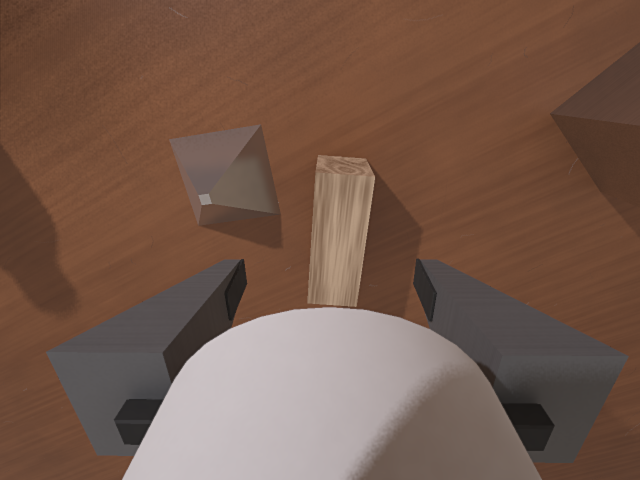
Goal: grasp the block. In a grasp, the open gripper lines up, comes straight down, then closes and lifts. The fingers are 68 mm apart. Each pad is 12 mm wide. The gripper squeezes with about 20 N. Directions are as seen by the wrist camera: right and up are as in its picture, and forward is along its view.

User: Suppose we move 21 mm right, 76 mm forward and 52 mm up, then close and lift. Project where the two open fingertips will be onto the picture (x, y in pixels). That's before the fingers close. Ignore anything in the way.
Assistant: [305, 178] and [412, 177]

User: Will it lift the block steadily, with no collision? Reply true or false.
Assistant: true

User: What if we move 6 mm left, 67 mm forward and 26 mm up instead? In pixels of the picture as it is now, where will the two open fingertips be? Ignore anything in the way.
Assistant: [261, 217] and [373, 217]

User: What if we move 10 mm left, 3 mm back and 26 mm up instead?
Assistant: [218, 205] and [390, 204]

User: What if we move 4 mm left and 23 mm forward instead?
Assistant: [248, 266] and [391, 266]

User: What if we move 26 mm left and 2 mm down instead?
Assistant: [182, 277] and [349, 277]

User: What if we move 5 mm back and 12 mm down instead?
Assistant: [243, 303] and [419, 303]

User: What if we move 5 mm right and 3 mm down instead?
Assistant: [257, 279] and [425, 279]
